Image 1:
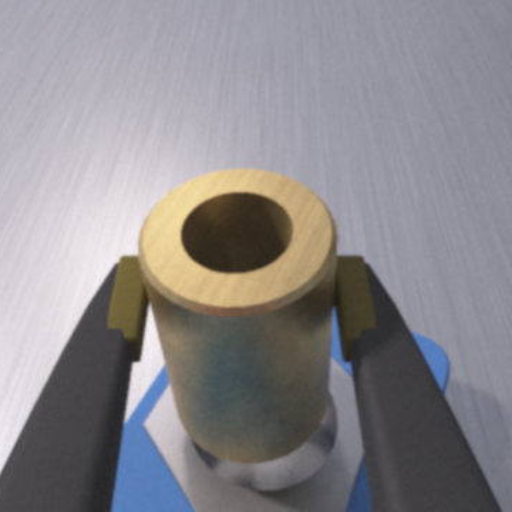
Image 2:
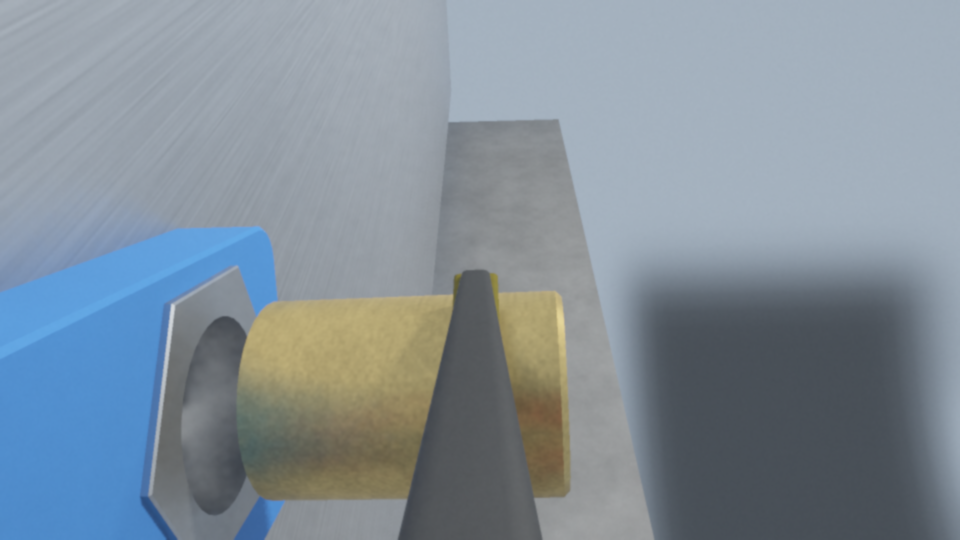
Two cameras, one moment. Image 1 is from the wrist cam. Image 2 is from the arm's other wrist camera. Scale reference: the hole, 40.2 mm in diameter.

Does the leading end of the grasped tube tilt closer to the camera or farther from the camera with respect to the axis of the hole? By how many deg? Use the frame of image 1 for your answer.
Farther, 3°
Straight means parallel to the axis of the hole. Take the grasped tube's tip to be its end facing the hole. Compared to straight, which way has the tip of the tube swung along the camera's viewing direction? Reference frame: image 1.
Away from the camera
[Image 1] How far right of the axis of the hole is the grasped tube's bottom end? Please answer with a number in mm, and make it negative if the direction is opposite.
-3.2
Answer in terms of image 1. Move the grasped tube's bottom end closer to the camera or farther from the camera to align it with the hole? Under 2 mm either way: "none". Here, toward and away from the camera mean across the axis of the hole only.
none
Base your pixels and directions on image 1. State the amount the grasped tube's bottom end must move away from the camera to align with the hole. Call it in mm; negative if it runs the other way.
-0.7
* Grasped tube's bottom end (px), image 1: (251, 386)
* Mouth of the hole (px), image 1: (262, 414)
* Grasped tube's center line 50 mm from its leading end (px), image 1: (239, 257)
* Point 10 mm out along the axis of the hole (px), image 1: (263, 393)
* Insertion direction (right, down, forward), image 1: [0.00, 0.79, 0.62]
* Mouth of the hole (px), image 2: (225, 412)
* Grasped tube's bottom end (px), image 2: (279, 398)
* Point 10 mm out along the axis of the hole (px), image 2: (273, 411)
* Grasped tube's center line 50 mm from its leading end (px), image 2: (523, 392)
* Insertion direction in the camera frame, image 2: [-1.00, 0.02, 0.02]
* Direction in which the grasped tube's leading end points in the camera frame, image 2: [-0.99, 0.04, 0.09]
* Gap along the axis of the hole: 11.9 mm
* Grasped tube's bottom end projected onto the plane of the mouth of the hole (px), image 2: (222, 399)
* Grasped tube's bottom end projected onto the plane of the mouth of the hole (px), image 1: (250, 412)
